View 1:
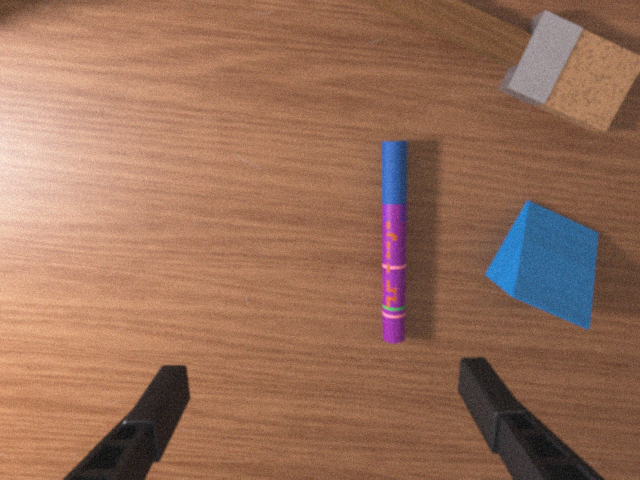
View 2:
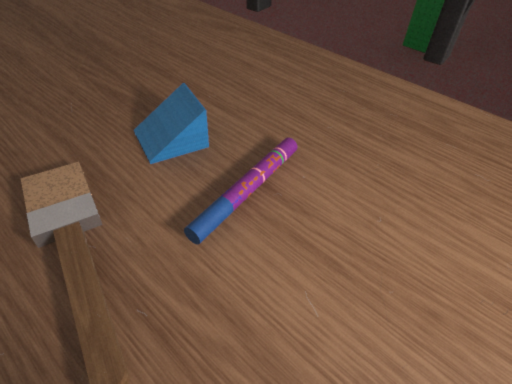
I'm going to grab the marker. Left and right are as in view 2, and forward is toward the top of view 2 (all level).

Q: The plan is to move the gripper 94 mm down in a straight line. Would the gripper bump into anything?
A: No.
